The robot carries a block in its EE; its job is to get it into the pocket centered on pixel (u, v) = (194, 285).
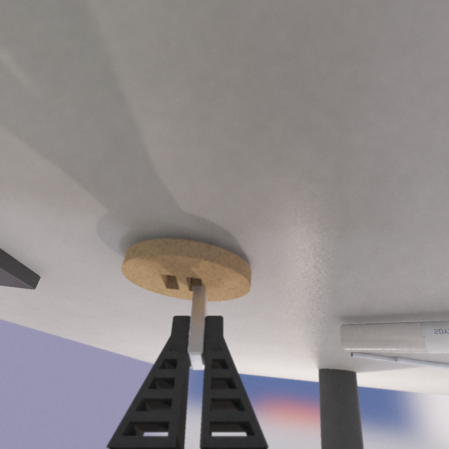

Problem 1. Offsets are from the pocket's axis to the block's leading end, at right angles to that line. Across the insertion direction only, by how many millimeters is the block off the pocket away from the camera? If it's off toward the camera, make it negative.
+6.2 mm

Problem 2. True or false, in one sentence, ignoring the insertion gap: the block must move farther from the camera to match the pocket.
False, it must not move farther from the camera.

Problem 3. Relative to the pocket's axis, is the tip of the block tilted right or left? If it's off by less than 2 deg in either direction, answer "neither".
Left

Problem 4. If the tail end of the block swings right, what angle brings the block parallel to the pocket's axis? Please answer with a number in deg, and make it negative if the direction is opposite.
-4

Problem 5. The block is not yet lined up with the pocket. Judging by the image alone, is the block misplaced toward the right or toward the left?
Toward the right

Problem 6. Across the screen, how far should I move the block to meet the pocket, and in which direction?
3.5 mm to the left

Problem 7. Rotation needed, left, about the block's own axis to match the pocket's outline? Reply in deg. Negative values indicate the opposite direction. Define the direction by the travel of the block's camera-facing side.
-3

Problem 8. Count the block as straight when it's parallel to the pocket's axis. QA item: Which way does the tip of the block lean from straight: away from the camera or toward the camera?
The tip leans 13° away from the camera.

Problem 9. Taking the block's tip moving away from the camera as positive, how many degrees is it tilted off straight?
13°
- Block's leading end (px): (201, 295)
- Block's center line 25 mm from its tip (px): (197, 350)
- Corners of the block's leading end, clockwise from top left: (194, 285), (204, 285), (206, 304), (197, 304)
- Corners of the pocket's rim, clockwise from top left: (185, 276), (201, 278), (202, 292), (189, 291)
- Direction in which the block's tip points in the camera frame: [0.00, -0.73, 0.69]
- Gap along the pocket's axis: 0.0023 m
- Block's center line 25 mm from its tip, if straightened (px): (192, 353)
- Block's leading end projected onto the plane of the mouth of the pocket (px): (201, 290)
